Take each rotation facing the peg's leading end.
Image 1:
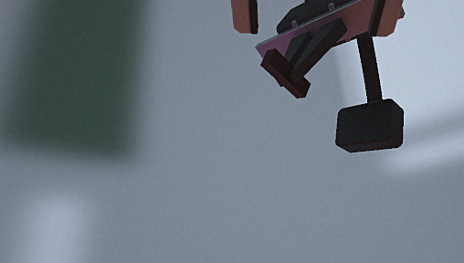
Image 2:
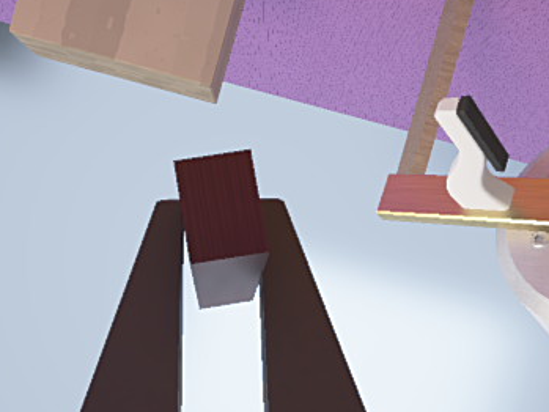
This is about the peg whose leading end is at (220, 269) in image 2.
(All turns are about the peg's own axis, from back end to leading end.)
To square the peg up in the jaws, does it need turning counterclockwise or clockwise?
Counterclockwise
